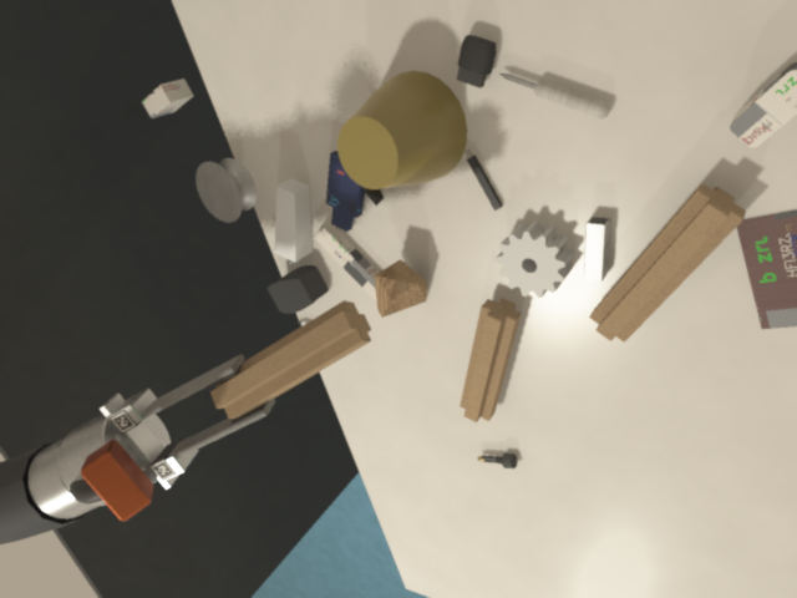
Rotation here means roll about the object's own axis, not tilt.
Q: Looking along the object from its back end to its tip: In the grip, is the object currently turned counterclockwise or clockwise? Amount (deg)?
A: 30.8 degrees counterclockwise
